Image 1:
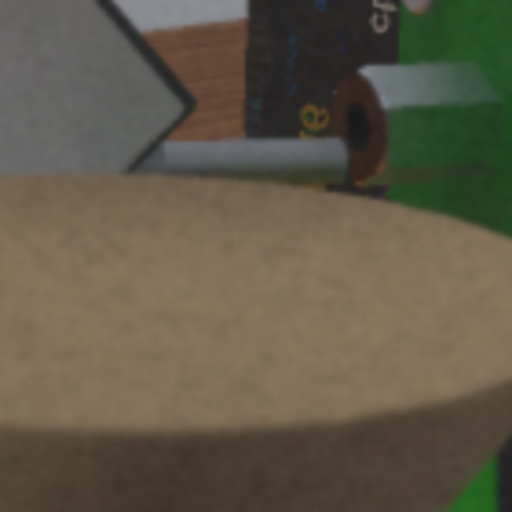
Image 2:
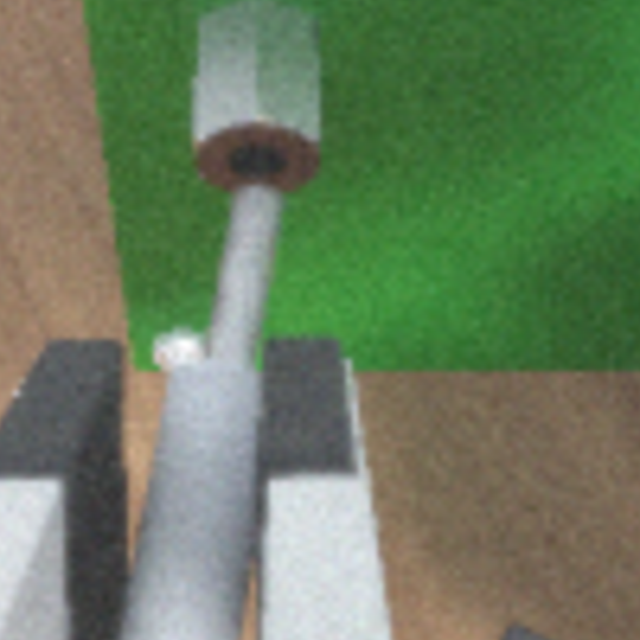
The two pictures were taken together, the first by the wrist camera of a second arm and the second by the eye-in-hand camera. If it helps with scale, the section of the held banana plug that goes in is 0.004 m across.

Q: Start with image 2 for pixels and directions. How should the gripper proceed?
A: Swing the held banana plug's tail end 8 degrees right, pivoting on its tip. Shift the held banana plug 3 mm closer to the camera. Then guide it straight in.
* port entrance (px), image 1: (357, 127)
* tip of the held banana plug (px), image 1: (345, 160)
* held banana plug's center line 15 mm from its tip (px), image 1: (185, 164)
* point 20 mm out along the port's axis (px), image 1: (152, 138)
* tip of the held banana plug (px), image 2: (260, 194)
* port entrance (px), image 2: (257, 160)
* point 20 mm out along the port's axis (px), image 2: (254, 382)
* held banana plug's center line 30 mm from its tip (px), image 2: (198, 533)
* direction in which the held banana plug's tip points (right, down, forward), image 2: [0.13, -0.84, 0.52]
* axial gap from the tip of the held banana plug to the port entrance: 1 mm
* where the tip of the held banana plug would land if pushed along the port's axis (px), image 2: (260, 182)
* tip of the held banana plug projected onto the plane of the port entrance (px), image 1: (357, 159)
